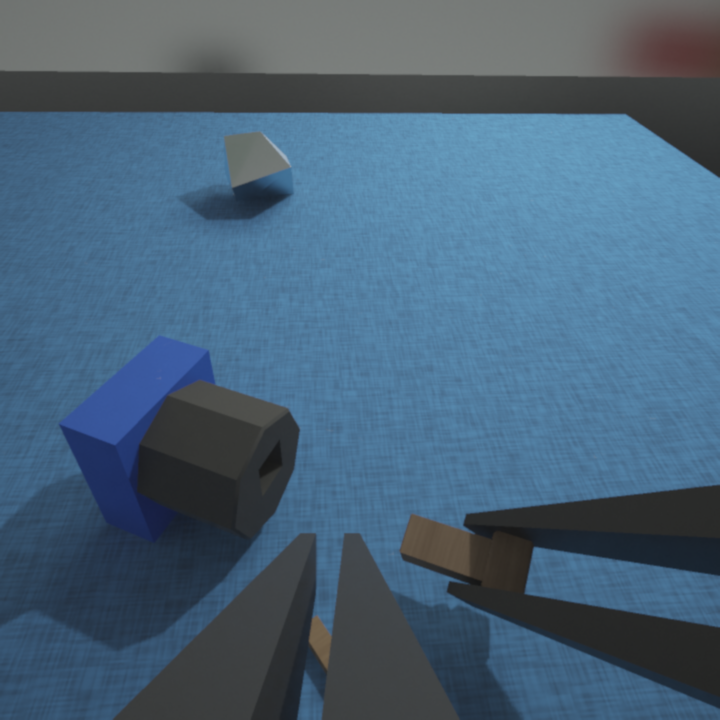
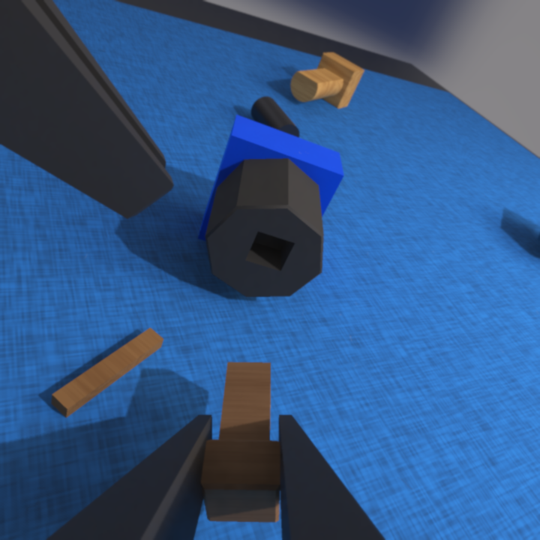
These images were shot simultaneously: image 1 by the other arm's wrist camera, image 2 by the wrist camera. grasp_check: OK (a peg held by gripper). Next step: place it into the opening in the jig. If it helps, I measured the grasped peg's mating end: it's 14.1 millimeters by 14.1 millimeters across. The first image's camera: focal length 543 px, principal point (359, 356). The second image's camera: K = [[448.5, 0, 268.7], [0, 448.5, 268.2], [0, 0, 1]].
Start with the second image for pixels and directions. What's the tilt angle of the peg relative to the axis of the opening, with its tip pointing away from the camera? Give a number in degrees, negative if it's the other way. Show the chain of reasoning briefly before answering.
Tip at (249, 375)
30 mm back along its center line: (244, 460)
If it were straight, that would be at (242, 461)
The difference has a component of 1.9 px towards the camera
At about 1.75 px/mm, that's 1.9 / 1.75 = 1.1 mm
Its tail end leans asin(1.1 / 30) = 2° that way, so its tip points away from the camera
Final answer: 2

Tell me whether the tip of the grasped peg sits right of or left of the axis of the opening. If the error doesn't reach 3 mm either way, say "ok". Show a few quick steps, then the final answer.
Tip at (249, 375), opening at (269, 251)
Gap along the axis ≈ 55.5 mm
Pushed straight in, it lands at (258, 269)
Its miss has a component of 10.1 px left
Scale that way ≈ 2.36 px/mm
Offset = 10.1 / 2.36 = 4.3 mm
Final answer: left

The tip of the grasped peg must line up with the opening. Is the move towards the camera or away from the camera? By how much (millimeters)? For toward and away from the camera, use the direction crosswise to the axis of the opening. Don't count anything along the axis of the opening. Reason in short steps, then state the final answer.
The second image: tip at (249, 375), opening at (269, 251)
The first image: tip at (406, 536), opening at (271, 467)
Let g be the gap along the axis, d the offset away from the second image's camera, and s the offset to the right in the second image
s ≈ -4.3 mm
In the second image it looks 41.7 mm out along the axis: 0.61 g + 0.79 d + 0.01 s = 41.7
In the first image it looks 54.8 mm out along the axis: 0.93 g + 0.34 d + 0.1 s = 54.8
Solving: g = 55.8 mm, d = 9.7 mm
Final answer: 9.7 mm towards

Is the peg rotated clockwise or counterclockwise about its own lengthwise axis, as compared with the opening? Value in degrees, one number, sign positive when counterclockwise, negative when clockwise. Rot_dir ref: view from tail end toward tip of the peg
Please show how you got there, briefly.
Across its tip, its midline runs from (230, 375) to (269, 375)
Matched to the opening, that would run from (231, 370) to (268, 379)
So it's rolled about 20° counterclockwise
Final answer: 20
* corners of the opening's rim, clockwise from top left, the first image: (279, 438), (282, 465), (262, 496), (258, 470)
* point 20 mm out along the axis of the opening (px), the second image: (268, 283)
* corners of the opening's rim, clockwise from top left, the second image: (257, 231), (295, 243), (280, 271), (245, 260)
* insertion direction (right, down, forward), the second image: [0.03, -0.64, 0.77]
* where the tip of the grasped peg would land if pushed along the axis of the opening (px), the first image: (271, 487)
